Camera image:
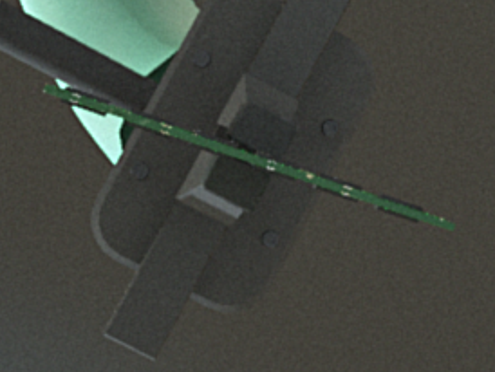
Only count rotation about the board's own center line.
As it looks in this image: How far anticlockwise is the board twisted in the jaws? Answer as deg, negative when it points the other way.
9
